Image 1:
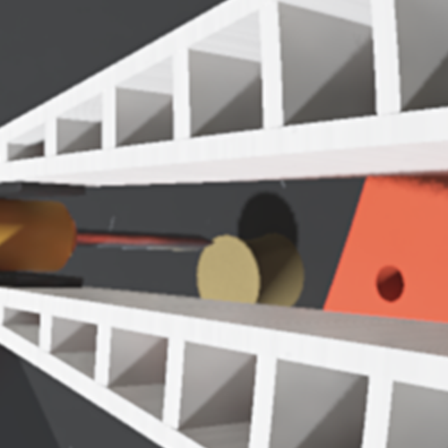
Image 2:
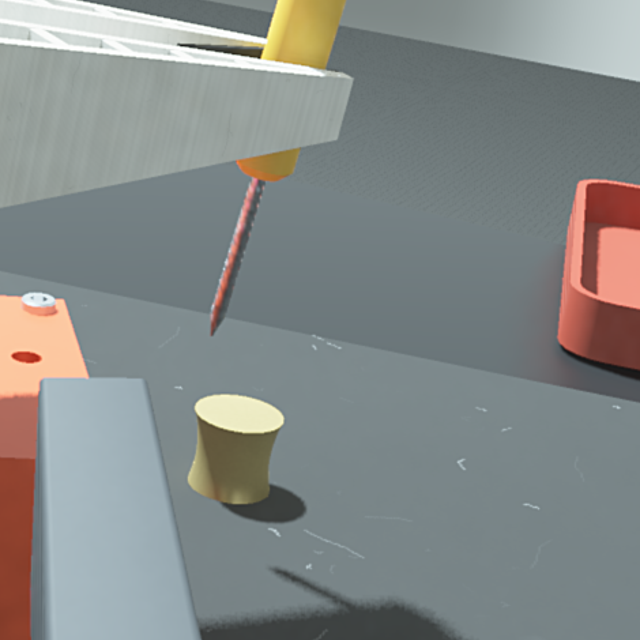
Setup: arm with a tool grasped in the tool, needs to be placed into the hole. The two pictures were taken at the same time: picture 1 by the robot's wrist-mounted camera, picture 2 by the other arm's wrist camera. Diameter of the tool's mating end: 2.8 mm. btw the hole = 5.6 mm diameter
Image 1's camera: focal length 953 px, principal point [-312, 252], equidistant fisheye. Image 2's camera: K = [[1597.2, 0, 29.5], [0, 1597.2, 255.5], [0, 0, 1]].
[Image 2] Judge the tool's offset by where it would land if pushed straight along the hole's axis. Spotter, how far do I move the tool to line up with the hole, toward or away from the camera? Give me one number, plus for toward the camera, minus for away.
+16.8 mm
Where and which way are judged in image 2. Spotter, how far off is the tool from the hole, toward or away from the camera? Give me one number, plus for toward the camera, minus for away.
-16.8 mm
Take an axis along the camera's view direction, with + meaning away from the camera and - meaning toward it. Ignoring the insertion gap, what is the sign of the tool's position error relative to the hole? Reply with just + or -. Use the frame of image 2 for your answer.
+
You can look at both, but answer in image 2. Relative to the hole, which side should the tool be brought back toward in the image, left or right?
Left
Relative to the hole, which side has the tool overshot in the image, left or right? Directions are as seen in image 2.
Right
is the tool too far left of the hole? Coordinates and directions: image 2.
no
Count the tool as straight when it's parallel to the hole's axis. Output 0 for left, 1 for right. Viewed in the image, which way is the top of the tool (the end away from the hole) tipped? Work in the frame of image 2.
1
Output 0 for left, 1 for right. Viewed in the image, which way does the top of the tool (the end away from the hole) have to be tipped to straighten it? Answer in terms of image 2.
0
